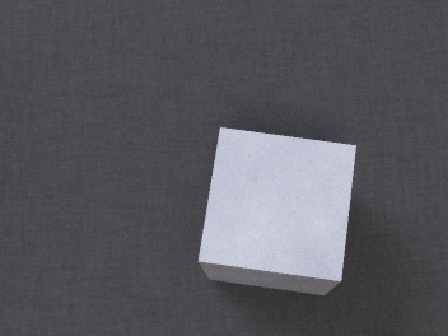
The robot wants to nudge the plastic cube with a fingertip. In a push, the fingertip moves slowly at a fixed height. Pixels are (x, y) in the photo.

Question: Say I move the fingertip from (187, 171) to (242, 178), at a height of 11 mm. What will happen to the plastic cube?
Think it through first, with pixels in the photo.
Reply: In the photo, it goes mostly right.
The center of mass is at (276, 218). Projected to the push's height, it's at (275, 226).
The push's line passes above the center of mass.
Pushing right, above the center of mass, turns it clockwise.
Answer: It slides, and turns clockwise by about 10° (seen from above).
